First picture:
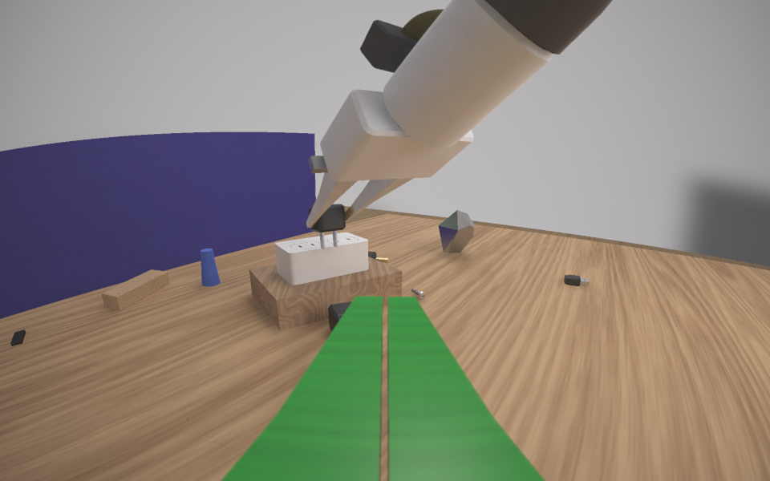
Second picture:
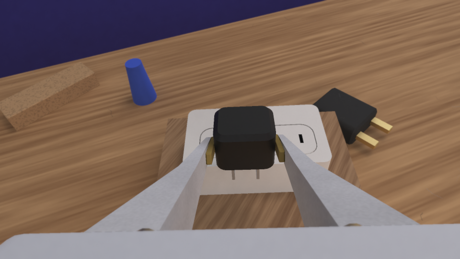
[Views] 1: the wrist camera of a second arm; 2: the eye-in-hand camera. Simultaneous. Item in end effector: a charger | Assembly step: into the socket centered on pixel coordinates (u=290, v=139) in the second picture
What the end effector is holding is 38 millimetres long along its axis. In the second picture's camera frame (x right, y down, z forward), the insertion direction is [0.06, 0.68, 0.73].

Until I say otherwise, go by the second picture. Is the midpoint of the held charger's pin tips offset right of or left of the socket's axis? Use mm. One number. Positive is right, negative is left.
-23.5

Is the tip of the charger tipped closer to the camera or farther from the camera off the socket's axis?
closer

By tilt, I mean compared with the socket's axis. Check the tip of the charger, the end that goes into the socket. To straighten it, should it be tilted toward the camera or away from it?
Away from it

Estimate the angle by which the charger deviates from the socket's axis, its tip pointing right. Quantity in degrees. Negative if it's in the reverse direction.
+1

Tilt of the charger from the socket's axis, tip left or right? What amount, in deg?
right, 1°

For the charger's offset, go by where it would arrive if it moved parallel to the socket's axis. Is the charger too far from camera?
No

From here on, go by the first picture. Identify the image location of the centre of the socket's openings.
(342, 239)

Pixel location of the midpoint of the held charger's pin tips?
(329, 247)

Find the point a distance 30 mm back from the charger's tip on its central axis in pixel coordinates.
(326, 214)

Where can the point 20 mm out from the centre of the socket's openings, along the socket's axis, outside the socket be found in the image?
(342, 220)

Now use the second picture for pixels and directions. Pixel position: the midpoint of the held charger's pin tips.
(245, 175)

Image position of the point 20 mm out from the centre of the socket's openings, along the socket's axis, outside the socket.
(293, 114)

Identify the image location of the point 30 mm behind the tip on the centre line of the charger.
(244, 133)

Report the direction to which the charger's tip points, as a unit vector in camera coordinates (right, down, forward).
[0.06, 0.75, 0.66]

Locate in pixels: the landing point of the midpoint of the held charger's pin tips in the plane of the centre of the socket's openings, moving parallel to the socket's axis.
(245, 177)

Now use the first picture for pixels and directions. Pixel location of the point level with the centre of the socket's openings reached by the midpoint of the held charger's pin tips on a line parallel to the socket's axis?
(329, 249)
